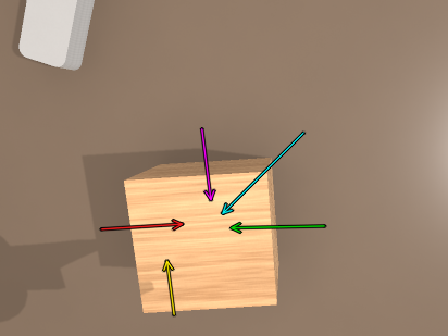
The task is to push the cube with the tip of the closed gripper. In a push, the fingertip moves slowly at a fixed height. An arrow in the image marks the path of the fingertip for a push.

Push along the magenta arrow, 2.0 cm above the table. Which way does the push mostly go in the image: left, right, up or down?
down

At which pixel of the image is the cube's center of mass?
(213, 228)

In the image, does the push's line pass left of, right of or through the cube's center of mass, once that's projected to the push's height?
Through it

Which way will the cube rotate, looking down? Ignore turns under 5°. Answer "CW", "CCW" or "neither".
neither
